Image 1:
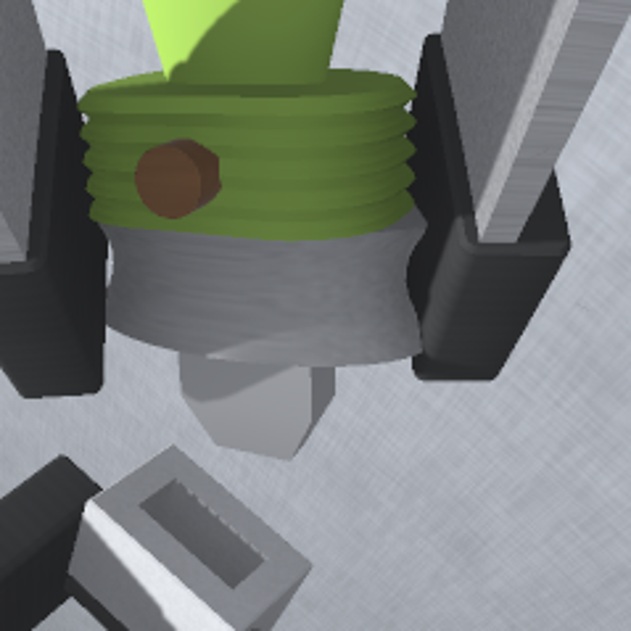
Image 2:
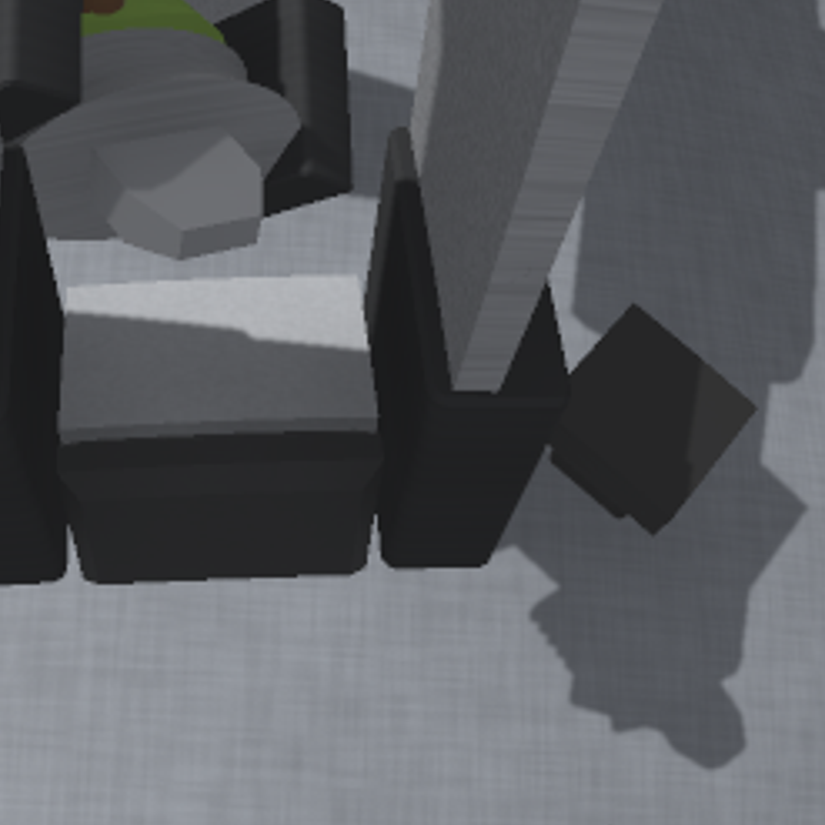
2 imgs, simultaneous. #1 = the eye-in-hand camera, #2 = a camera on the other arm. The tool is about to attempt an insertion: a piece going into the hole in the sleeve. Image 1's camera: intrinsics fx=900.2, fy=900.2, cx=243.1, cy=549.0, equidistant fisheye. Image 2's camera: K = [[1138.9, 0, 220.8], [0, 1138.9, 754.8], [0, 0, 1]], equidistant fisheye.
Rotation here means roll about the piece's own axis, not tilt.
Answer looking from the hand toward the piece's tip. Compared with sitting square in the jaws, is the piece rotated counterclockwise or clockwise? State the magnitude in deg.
clockwise, 27°

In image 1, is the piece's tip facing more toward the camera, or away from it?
away

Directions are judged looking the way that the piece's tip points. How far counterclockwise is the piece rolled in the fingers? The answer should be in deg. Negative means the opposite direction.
-27

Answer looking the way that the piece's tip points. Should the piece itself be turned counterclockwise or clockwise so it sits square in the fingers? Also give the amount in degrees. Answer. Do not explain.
counterclockwise, 27°

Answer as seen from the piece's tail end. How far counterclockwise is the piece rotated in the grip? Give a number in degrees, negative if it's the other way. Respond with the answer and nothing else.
-27
